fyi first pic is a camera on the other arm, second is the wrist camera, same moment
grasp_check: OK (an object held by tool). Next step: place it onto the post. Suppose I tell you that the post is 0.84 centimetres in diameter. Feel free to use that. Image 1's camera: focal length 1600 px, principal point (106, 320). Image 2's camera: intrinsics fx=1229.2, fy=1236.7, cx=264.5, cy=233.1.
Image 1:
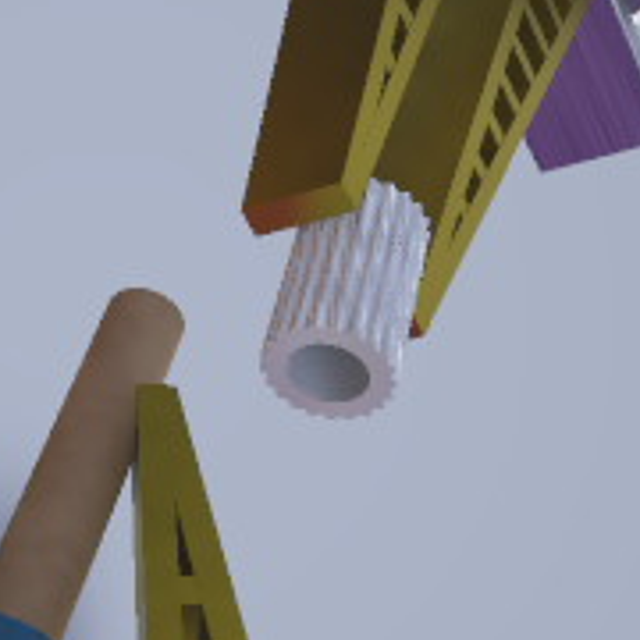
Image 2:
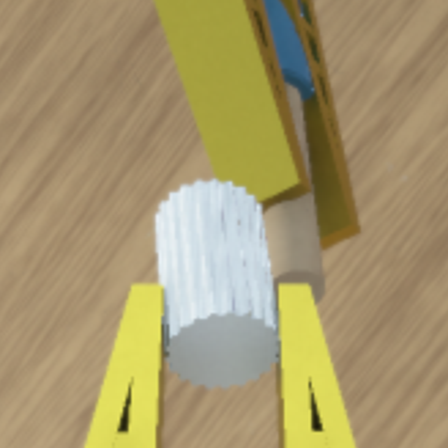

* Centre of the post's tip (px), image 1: (145, 318)
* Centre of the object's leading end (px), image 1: (327, 373)
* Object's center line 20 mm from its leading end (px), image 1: (360, 243)
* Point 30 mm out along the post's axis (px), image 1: (218, 147)
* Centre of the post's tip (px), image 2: (296, 290)
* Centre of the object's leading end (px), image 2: (209, 219)
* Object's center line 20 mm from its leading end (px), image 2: (221, 332)
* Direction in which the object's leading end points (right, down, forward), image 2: [-0.11, -0.70, 0.71]
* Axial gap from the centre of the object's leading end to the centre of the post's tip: 0.5 mm
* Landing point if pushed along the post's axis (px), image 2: (208, 216)
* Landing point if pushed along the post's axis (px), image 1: (326, 376)

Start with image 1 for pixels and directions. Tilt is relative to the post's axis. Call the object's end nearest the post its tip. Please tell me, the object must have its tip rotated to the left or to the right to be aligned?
To the left.

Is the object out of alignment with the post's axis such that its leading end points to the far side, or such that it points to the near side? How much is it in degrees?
Far side, 2°

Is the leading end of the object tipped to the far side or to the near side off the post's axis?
Far side

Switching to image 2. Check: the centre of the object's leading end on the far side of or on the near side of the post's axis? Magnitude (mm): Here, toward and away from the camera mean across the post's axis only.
Near side, 15.9 mm

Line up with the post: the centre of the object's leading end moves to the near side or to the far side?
Far side
